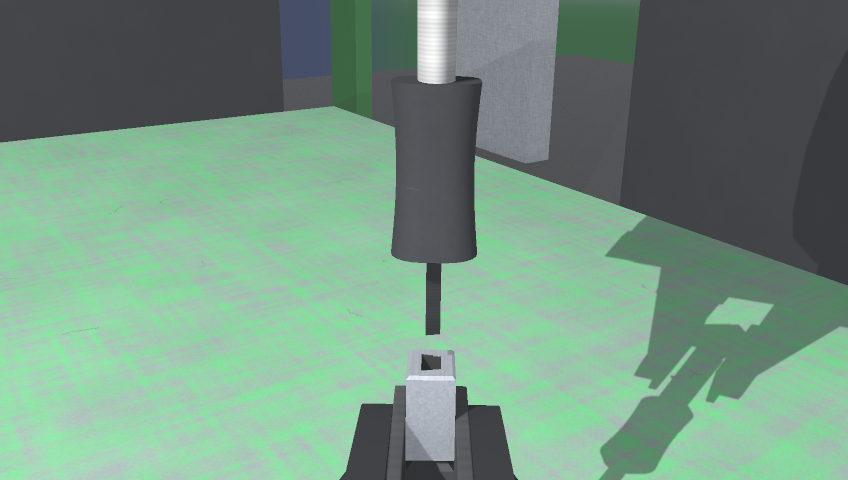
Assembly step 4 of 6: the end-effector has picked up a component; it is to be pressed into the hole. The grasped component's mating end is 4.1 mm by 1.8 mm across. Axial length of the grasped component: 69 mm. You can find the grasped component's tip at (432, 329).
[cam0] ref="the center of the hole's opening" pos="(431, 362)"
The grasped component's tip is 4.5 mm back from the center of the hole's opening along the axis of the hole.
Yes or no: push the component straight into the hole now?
Yes. It's lined up and straight, so guide it straight in.

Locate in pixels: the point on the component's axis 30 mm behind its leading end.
(436, 87)

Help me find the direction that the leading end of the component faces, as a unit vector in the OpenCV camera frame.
[-0.01, 0.96, 0.28]

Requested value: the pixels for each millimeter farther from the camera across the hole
3.4

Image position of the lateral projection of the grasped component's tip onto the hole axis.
(431, 329)

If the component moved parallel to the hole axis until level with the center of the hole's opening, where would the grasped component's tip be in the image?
(432, 362)
